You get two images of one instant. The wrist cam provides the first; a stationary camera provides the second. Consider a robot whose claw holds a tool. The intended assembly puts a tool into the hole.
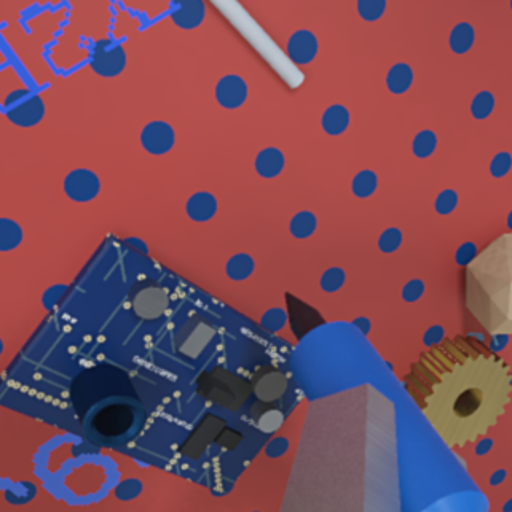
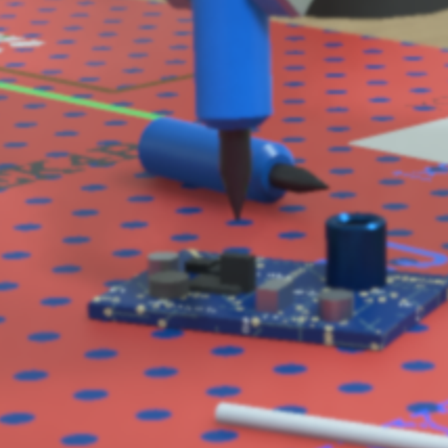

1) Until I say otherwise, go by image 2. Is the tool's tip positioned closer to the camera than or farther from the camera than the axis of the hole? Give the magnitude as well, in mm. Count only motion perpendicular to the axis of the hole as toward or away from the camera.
32 mm closer
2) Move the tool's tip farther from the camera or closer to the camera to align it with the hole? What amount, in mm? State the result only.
32 mm farther
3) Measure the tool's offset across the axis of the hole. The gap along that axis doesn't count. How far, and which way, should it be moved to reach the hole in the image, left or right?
20 mm right
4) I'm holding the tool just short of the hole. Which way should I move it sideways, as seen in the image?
Right.
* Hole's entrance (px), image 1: [115, 423]
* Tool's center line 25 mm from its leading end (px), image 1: [349, 385]
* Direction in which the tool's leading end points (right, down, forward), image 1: [-0.45, -0.60, 0.66]
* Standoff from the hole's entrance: 9 mm
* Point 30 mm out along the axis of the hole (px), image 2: [354, 54]
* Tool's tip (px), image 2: [237, 220]
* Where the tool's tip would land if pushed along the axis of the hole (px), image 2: [238, 270]
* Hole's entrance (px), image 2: [355, 219]
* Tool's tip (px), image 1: [286, 293]
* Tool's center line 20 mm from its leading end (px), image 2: [233, 99]
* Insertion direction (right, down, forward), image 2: [0.00, 0.99, 0.12]
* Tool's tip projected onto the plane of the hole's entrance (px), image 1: [267, 272]
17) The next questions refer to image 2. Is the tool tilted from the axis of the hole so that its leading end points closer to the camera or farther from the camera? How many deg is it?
8 degrees closer
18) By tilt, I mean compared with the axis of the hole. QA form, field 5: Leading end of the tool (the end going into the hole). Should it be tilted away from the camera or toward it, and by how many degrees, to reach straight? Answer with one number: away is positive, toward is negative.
8°
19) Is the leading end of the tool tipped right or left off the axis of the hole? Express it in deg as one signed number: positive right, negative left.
1
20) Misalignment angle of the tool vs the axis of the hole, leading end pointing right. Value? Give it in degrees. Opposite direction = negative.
1
